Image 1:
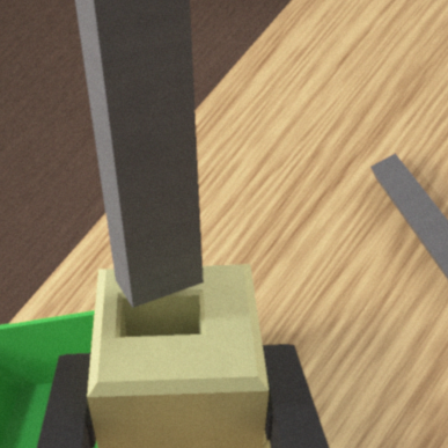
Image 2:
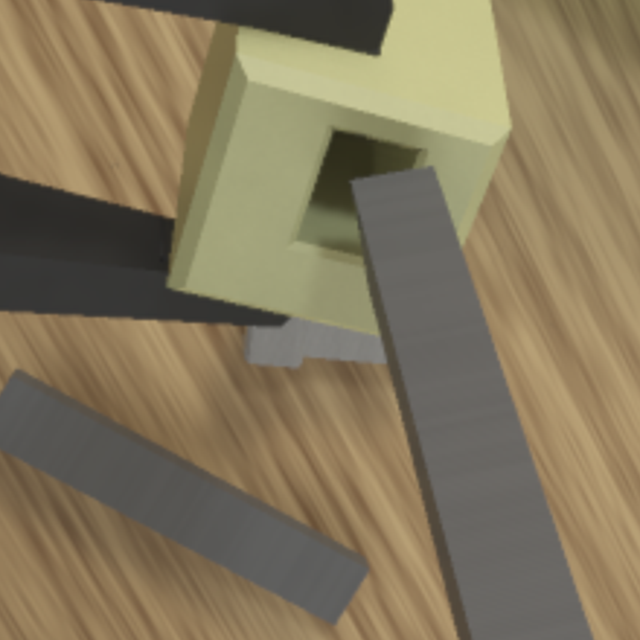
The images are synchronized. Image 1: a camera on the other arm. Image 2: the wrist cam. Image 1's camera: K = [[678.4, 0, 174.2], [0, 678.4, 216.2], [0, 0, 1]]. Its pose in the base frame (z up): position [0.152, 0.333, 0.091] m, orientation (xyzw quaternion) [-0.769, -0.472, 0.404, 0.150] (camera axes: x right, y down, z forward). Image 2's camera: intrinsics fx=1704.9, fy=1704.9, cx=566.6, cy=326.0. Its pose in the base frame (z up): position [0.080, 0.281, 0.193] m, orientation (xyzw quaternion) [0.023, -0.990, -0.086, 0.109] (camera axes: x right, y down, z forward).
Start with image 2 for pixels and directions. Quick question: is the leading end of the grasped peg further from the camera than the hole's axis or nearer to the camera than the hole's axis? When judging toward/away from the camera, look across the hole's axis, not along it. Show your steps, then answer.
Image 2: leading end at [400, 228], hole at [356, 200]
Image 1: leading end at [159, 281], hole at [160, 312]
Let g be the gap along the axis, d the offset away from image 2's camera, and s the offset to the right in image 2
s ≈ 4.8 mm
In image 2 it looks 3.2 mm out along the axis: 0.54 g + 0.84 d - 0.02 s = 3.2
In image 1 it looks 0.1 mm across the axis (right is positive): 0.96 d - 0.28 s = 0.1
Solving: g = 3.8 mm, d = 1.5 mm
Answer: further
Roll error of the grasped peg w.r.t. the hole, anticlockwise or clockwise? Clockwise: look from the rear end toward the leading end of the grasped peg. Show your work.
Across its leading end, its midline runs from [359, 235] to [440, 220]
Matched to the hole, that would run from [360, 221] to [438, 234]
So it's rolled about 24° anticlockwise
Answer: anticlockwise
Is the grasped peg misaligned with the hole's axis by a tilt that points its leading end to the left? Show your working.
Leading end at [400, 228]
50 mm back along its center line: [490, 533]
If it were straight, that would be at [418, 534]
The difference has a component of 71.6 px to the right
At about 10.99 px/mm, that's 71.6 / 10.99 = 6.5 mm
Its rear end leans asin(6.5 / 50) = 7° that way, so its leading end points to the left
Answer: yes
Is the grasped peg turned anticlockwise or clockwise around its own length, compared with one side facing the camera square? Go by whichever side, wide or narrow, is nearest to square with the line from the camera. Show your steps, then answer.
Across its leading end, its midline runs from [359, 235] to [440, 220]
Square to the camera, that would run from [360, 239] to [439, 216]
So it's rolled about 7° clockwise
Answer: clockwise
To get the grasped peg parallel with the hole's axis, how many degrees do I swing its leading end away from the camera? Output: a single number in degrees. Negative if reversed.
1
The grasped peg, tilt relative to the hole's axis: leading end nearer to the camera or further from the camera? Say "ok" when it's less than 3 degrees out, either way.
ok
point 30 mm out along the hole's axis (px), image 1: [152, 196]
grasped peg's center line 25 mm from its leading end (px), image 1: [148, 173]
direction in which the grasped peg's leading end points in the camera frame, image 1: [0.06, 0.82, 0.56]
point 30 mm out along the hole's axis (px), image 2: [360, 362]
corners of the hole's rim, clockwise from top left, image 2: [333, 132], [419, 155], [378, 265], [295, 244]
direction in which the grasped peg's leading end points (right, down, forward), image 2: [-0.24, -0.60, 0.76]
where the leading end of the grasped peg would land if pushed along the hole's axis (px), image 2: [399, 210]
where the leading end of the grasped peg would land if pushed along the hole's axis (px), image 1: [159, 293]
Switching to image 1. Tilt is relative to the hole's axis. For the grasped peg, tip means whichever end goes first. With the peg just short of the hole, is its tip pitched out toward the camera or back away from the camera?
Out toward the camera
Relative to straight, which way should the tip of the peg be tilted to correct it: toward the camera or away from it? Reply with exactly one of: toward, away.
away
